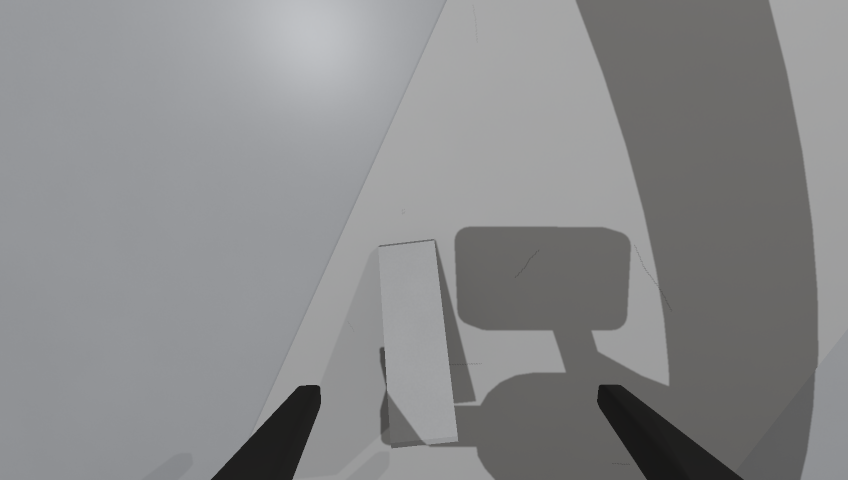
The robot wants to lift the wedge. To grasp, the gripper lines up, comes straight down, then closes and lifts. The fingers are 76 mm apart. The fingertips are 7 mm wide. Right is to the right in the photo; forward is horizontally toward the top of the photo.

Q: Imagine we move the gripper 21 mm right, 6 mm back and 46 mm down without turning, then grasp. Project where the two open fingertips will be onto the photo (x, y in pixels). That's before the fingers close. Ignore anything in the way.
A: [405, 337] and [597, 336]

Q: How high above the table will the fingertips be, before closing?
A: 9 mm

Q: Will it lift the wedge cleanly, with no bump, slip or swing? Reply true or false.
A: false

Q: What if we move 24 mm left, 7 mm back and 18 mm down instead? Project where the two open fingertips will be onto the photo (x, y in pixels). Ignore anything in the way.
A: [261, 378] and [495, 377]

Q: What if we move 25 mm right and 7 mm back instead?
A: [412, 418] and [685, 417]

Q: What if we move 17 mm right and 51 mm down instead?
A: [396, 316] and [582, 316]

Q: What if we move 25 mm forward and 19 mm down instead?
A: [331, 286] and [578, 285]

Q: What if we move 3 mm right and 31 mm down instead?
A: [351, 341] and [565, 340]

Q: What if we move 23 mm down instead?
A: [338, 352] and [566, 351]
